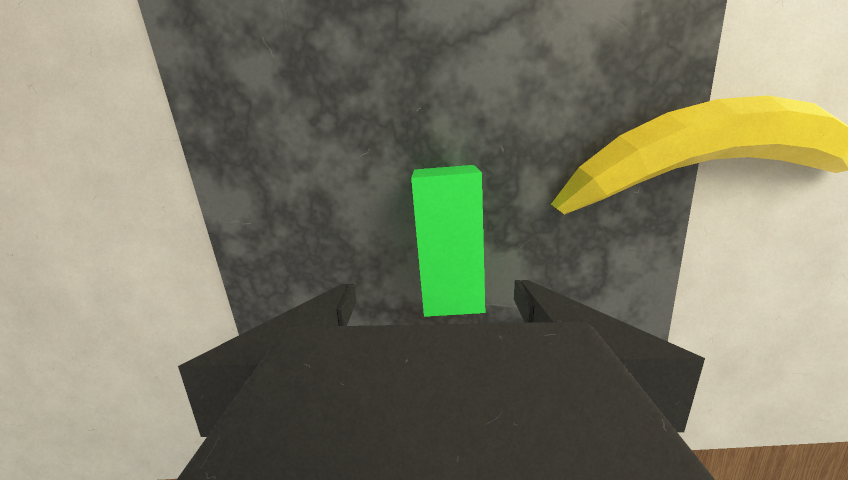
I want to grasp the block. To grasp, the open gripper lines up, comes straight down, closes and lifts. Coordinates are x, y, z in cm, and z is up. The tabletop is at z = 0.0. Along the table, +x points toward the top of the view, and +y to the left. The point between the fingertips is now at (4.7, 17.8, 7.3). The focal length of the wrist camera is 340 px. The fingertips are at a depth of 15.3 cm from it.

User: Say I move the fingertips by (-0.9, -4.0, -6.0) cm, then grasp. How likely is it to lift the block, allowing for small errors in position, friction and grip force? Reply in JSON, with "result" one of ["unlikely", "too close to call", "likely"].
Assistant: {"result": "unlikely"}

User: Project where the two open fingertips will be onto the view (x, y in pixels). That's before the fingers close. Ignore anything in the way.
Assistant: (439, 260) and (554, 257)

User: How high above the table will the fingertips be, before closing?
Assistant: 1.3 cm
